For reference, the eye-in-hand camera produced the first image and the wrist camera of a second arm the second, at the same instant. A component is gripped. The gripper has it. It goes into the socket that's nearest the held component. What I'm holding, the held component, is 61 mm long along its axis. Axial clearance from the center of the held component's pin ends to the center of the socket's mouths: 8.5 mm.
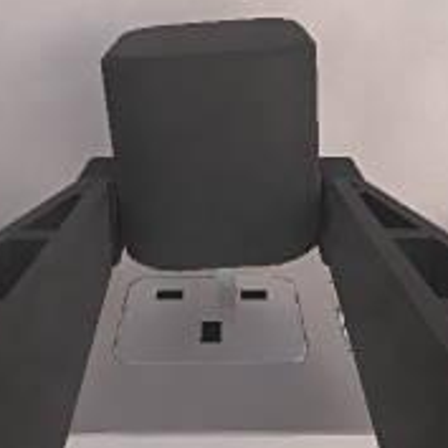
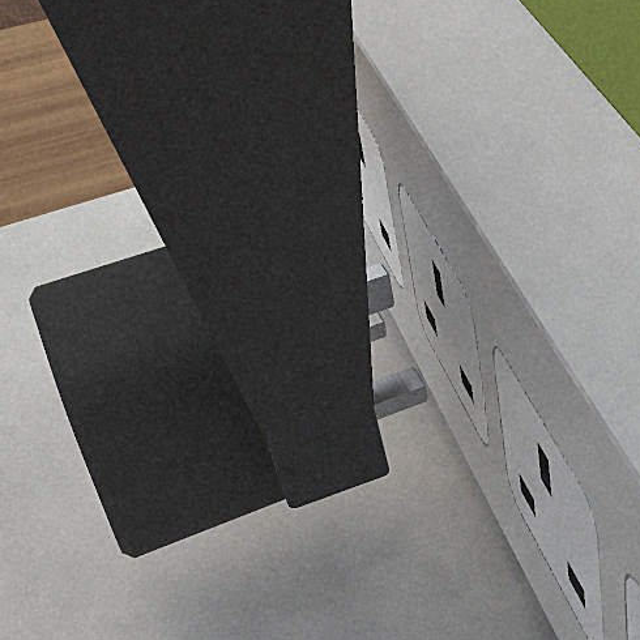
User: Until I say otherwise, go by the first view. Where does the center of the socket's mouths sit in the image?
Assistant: (211, 315)
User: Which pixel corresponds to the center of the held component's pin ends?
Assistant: (227, 284)
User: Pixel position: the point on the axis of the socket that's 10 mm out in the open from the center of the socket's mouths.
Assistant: (210, 279)
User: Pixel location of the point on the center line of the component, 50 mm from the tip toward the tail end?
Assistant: (212, 85)
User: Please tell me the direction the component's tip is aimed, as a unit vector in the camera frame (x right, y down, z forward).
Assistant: [0.07, 0.93, 0.35]
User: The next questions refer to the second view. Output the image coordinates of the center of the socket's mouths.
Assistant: (442, 313)
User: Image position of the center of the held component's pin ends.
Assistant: (394, 314)
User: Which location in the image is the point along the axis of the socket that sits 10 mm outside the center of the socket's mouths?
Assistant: (393, 328)
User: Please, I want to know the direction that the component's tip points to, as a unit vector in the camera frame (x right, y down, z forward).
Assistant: [0.88, -0.32, 0.35]
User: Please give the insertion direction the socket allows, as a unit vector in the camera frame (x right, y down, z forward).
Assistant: [0.91, -0.28, 0.31]
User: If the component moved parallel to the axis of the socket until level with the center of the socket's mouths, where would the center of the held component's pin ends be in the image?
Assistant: (436, 301)
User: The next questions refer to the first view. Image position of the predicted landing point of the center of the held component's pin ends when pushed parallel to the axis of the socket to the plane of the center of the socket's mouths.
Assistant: (227, 314)
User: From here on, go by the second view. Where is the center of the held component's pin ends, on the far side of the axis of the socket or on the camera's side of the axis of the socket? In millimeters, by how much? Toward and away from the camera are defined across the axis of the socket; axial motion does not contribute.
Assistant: Far side, 3 mm
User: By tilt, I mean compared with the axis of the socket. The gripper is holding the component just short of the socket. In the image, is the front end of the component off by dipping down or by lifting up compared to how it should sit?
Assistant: up
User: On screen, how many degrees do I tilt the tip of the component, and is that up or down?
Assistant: 3°, down
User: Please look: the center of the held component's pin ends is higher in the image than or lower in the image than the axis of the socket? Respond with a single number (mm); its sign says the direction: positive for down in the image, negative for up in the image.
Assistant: -3
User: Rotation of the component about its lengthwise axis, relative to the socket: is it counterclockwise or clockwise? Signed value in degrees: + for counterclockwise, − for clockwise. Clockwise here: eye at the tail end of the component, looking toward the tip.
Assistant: 0
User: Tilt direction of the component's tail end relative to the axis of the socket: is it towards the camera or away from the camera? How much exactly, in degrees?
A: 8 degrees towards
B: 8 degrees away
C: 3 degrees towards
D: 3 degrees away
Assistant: C
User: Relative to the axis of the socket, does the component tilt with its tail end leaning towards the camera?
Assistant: Yes
